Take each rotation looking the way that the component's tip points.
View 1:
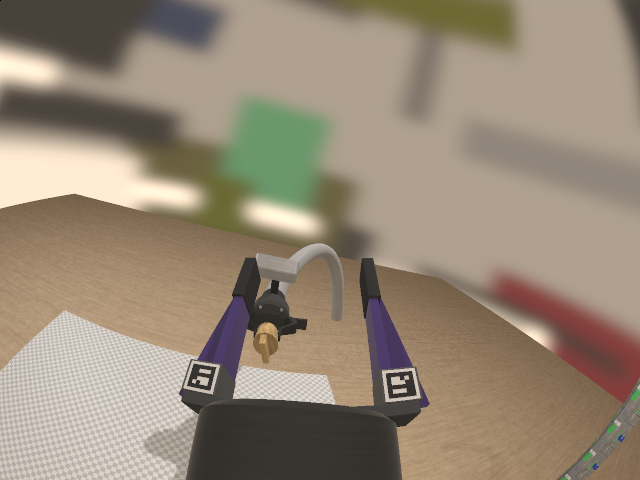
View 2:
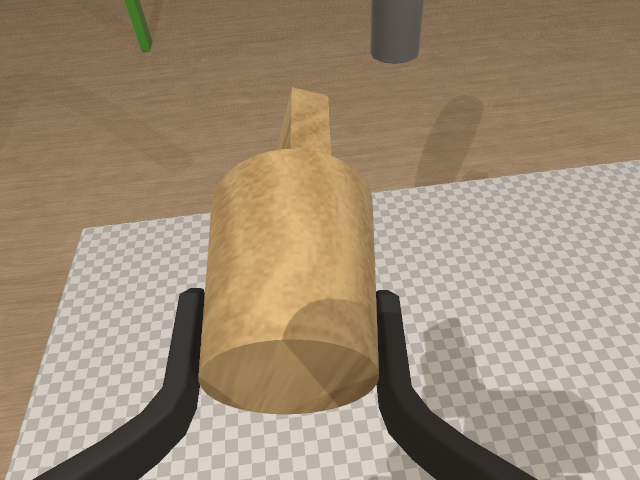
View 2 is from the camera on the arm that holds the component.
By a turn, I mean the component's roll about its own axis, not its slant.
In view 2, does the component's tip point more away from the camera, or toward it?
Away

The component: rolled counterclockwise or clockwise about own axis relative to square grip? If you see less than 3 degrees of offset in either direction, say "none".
Clockwise
